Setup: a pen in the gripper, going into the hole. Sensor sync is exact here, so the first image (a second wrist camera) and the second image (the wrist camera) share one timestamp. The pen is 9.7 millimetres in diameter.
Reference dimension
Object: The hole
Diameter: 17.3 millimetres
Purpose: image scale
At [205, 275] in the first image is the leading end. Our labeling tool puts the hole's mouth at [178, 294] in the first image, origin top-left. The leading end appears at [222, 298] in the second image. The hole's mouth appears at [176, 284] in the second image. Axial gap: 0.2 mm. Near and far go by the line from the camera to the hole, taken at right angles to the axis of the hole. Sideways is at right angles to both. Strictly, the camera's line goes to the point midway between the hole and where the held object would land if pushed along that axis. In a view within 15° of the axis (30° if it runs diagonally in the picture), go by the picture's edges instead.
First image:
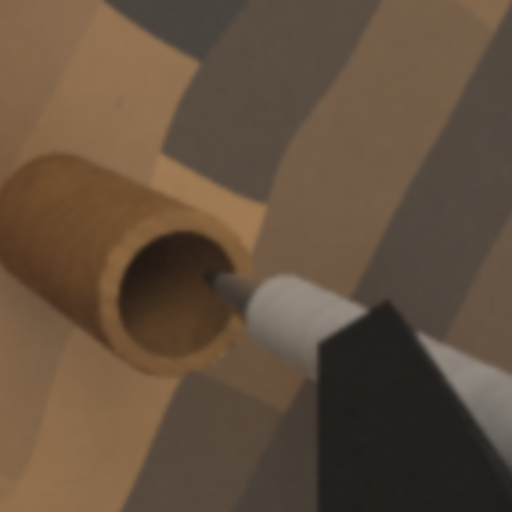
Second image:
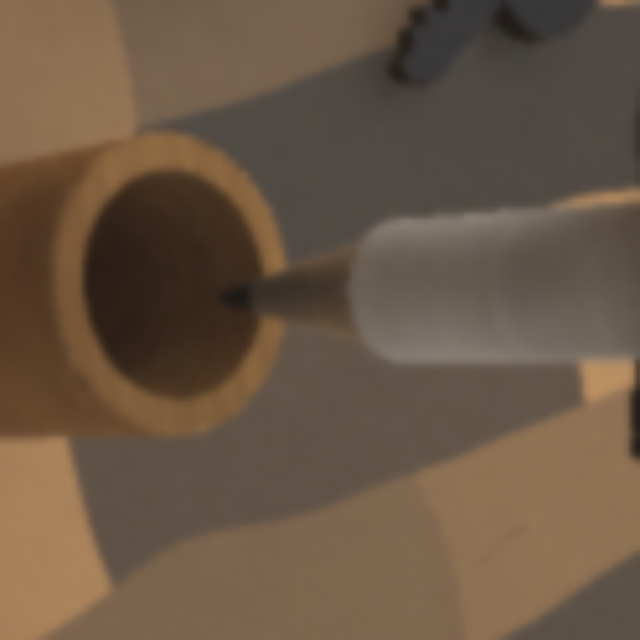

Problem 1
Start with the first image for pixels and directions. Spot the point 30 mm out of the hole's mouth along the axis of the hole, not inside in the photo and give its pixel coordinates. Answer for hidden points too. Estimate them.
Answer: [292, 362]

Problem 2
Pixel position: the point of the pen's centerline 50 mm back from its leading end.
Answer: [447, 400]

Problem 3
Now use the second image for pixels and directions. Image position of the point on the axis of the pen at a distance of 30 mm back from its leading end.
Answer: [520, 285]

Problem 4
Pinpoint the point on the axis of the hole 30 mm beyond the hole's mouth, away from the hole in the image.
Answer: [463, 251]

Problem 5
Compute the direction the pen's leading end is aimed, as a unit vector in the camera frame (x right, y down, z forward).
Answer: [-0.61, -0.03, 0.79]

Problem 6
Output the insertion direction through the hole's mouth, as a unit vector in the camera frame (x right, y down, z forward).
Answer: [-0.60, 0.01, 0.80]

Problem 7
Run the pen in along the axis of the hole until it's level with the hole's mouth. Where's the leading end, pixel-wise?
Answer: [221, 298]

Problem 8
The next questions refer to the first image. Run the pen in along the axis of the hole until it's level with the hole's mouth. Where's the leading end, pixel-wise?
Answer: [204, 275]

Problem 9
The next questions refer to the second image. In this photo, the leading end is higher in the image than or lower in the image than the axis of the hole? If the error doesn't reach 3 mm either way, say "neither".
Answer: neither

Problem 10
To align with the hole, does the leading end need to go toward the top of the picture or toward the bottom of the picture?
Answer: up

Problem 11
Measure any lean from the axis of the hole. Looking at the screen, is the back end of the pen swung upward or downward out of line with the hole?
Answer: downward

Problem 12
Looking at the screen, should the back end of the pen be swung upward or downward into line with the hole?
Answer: upward

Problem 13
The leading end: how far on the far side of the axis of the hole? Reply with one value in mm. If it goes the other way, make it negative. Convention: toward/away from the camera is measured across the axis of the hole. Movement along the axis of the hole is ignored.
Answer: 4.2

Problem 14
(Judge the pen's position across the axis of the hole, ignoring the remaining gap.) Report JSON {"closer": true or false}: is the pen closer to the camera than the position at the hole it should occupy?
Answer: {"closer": false}
